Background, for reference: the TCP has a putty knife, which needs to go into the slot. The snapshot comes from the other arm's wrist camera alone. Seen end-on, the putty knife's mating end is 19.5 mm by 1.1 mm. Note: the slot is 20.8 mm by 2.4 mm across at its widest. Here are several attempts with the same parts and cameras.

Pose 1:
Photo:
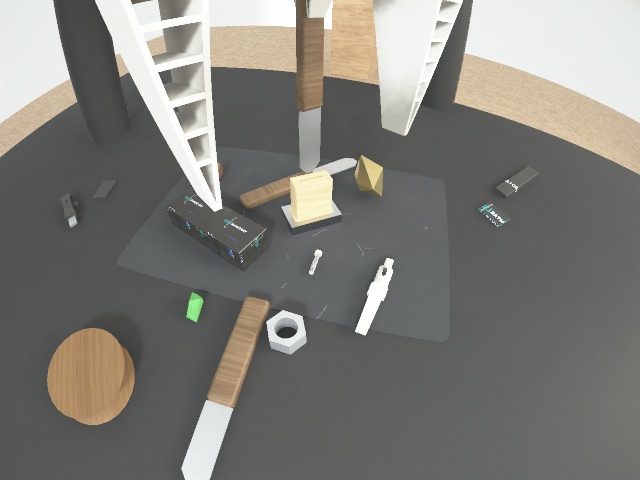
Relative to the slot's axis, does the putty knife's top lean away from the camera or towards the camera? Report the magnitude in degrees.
0.0°
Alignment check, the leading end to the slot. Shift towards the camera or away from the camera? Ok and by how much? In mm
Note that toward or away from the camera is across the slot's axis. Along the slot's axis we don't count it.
4.4 mm away
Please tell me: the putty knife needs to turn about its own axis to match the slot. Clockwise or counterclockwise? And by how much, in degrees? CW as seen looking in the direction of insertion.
13.2° clockwise
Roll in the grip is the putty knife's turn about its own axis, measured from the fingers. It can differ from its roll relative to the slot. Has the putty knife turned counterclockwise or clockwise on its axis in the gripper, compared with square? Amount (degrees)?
0.0°
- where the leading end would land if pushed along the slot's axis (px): (309, 181)

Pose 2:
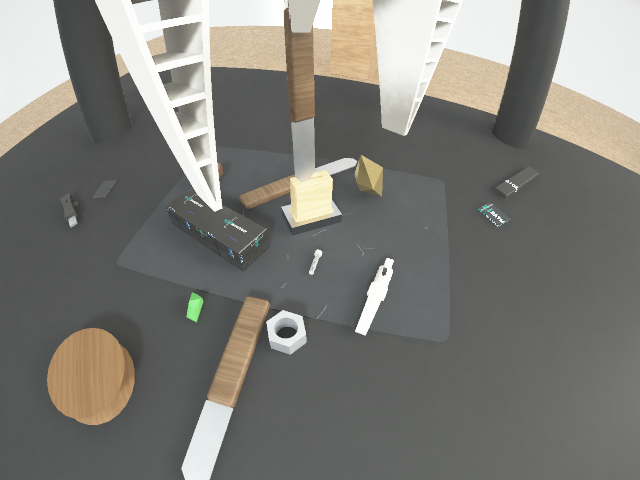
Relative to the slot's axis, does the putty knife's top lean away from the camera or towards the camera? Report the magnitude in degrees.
1.0° away
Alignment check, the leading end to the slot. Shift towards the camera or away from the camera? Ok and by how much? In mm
3.7 mm away
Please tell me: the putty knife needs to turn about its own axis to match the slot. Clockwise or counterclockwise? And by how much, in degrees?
9.1° clockwise
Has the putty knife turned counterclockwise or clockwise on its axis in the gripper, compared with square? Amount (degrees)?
19.7° counterclockwise
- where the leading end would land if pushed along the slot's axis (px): (305, 181)

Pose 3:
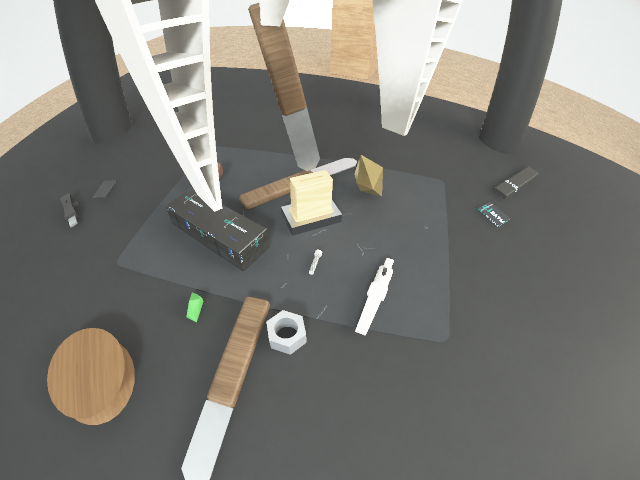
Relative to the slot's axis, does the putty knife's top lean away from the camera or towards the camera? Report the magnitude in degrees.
4.9° towards
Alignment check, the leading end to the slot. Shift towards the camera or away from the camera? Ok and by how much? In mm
0.0 mm
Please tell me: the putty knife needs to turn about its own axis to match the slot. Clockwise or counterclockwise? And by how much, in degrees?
4.2° counterclockwise
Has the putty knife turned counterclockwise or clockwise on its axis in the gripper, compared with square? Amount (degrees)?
5.5° counterclockwise
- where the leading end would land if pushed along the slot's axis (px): (311, 178)

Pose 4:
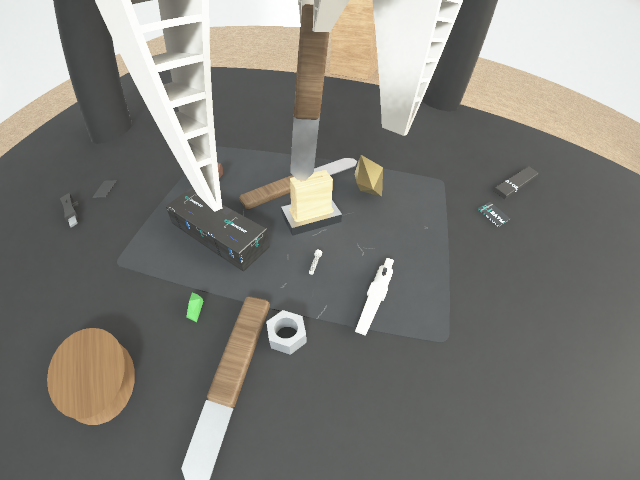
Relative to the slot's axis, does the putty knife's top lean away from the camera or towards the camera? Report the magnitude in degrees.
0.9° away
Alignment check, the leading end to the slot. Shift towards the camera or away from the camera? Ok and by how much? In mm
4.7 mm away
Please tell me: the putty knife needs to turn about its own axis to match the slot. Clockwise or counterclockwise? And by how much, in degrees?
19.1° counterclockwise
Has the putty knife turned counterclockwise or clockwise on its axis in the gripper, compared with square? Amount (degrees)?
27.8° clockwise
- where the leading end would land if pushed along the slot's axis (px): (301, 182)

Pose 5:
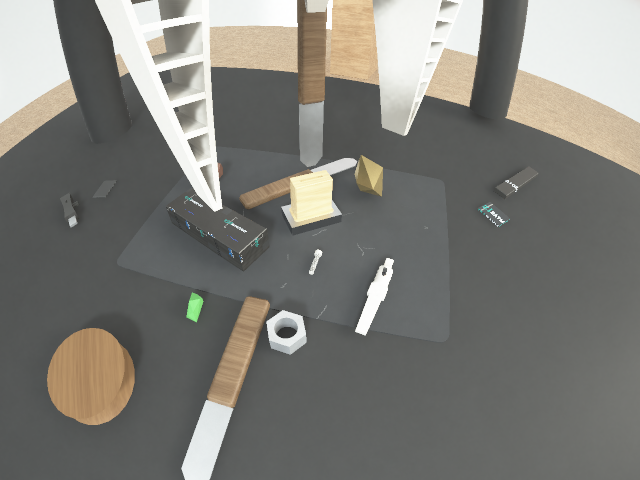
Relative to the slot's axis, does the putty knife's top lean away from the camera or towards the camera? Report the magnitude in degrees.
0.0°
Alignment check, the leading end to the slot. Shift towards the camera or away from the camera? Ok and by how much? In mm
0.0 mm
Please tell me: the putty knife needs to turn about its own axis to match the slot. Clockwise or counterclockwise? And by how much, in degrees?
0.0°
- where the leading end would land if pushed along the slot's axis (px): (311, 178)

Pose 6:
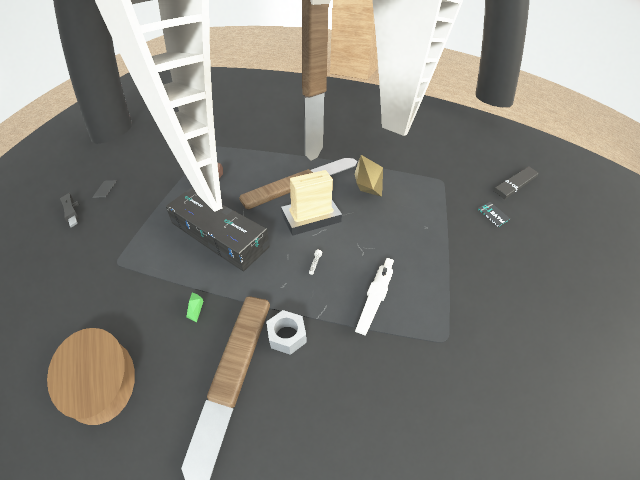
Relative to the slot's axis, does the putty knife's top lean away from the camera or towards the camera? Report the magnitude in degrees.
0.0°
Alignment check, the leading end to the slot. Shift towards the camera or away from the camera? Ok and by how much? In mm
2.3 mm towards
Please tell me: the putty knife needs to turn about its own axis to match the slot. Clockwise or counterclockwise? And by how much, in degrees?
21.1° clockwise
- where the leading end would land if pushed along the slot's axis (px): (313, 177)
